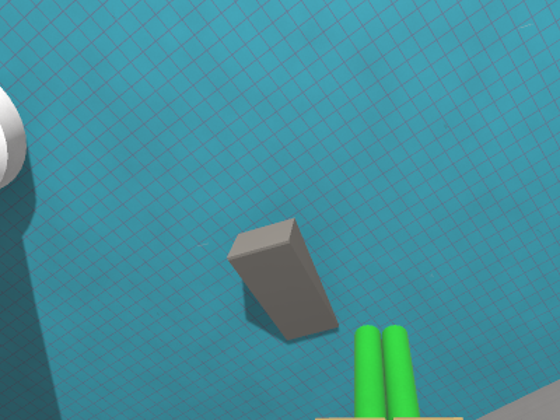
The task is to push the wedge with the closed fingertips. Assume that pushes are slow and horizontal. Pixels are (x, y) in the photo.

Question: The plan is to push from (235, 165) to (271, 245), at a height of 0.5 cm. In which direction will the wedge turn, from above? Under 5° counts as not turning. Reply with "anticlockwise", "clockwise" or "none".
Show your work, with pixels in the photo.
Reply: In the photo, it goes mostly down.
The center of mass is at (282, 275). Projected to the push's height, it's at (283, 270).
The push's line passes through the center of mass.
Pushing down, through the center of mass, slides it with almost no turn.
Answer: none
